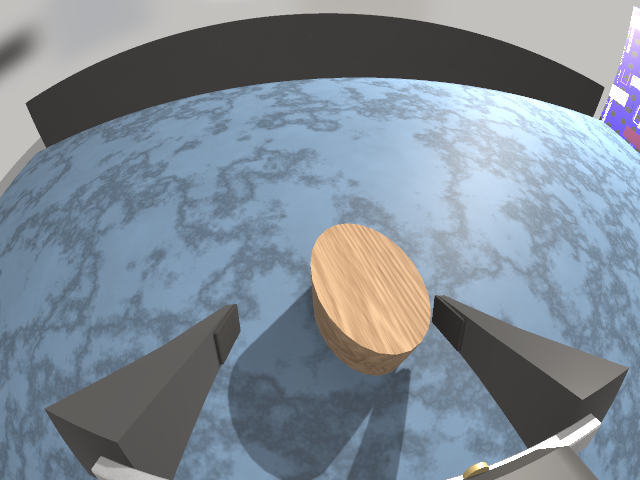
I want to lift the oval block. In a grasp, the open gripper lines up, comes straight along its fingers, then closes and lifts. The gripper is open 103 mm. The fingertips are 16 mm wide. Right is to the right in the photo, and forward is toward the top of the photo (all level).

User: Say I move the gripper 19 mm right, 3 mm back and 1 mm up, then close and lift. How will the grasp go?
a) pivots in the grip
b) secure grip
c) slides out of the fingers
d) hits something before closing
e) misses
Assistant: b

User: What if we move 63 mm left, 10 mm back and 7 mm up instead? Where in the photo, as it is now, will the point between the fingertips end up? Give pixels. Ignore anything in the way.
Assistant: [212, 325]
